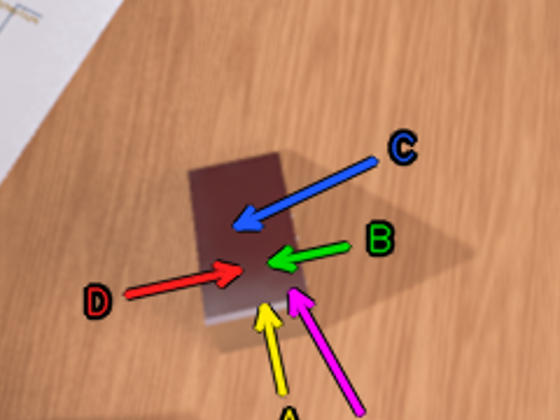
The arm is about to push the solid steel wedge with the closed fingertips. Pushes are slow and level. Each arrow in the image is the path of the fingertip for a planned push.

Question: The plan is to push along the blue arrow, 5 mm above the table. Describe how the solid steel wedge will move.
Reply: It slides, and turns counterclockwise by about 40° (seen from above).
